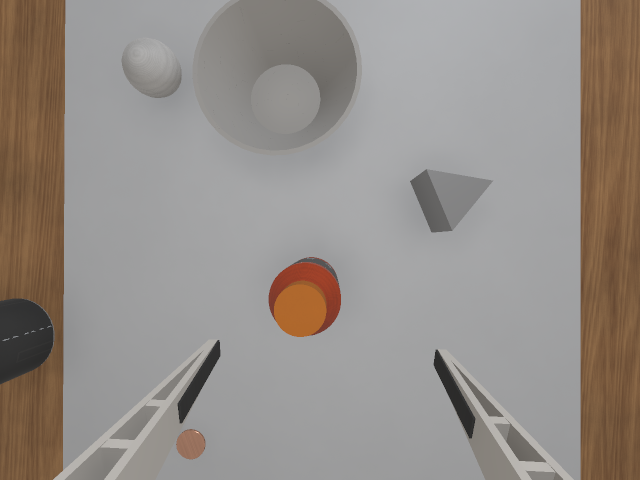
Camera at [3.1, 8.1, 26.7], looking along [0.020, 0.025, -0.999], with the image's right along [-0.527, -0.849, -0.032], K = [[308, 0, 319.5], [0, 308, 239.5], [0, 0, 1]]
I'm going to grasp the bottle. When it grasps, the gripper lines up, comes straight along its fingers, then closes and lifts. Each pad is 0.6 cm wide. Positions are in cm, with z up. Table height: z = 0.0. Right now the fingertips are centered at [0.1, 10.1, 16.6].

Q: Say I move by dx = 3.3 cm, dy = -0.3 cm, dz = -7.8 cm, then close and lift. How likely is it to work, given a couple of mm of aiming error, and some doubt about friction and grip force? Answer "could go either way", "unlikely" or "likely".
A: unlikely
